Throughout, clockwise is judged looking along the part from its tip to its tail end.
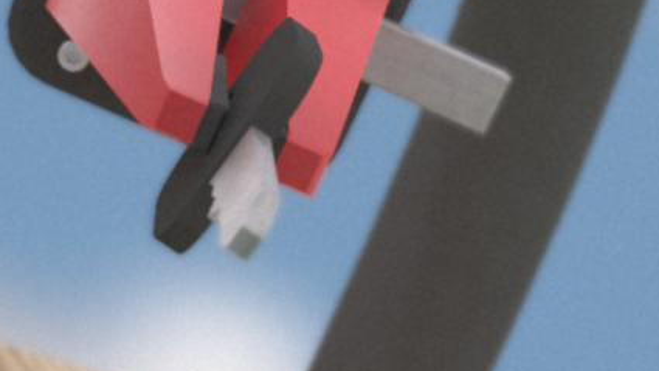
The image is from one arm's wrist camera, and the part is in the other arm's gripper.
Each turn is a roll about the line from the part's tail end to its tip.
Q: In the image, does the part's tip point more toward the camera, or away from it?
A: toward

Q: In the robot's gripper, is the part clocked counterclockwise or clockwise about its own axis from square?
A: clockwise
